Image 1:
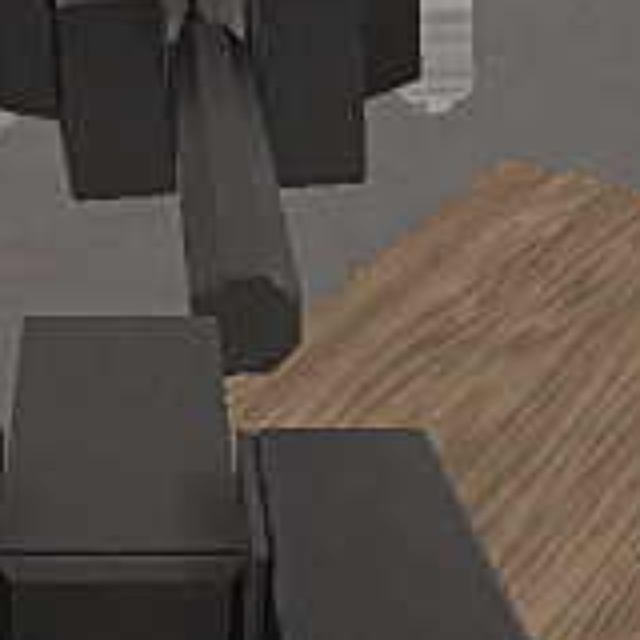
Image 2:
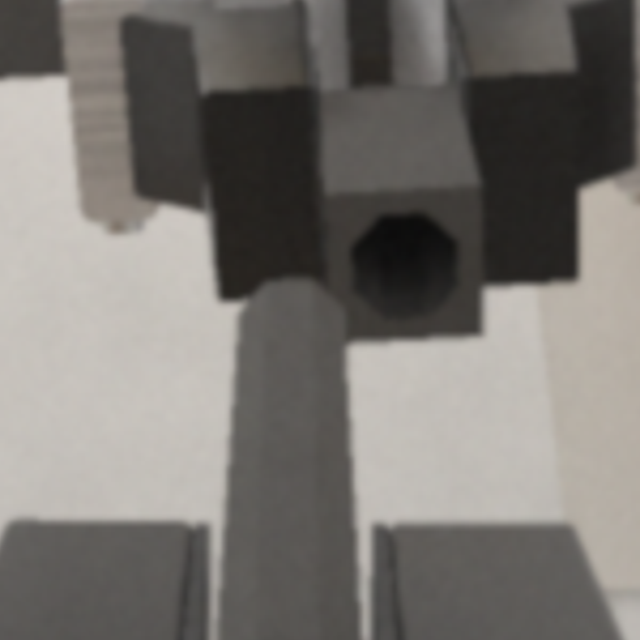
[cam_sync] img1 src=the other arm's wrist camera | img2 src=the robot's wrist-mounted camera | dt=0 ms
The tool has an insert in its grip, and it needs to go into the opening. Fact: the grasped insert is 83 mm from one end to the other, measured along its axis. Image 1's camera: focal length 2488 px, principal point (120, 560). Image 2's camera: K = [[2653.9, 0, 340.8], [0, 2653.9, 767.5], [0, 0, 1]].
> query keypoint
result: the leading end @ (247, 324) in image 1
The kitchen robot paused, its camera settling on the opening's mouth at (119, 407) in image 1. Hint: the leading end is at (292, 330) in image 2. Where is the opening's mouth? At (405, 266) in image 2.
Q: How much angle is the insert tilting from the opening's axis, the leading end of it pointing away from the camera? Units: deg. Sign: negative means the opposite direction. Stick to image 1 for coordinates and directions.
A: 0
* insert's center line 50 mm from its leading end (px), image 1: (220, 142)
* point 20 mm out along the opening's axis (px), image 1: (119, 308)
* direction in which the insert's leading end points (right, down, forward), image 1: [0.00, 0.40, -0.92]
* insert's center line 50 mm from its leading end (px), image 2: (290, 597)
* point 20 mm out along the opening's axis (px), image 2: (416, 343)
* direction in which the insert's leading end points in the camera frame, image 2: [-0.02, -0.44, 0.90]
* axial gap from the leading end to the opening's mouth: 15.9 mm
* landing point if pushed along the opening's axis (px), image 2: (292, 270)
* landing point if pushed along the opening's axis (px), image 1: (259, 404)
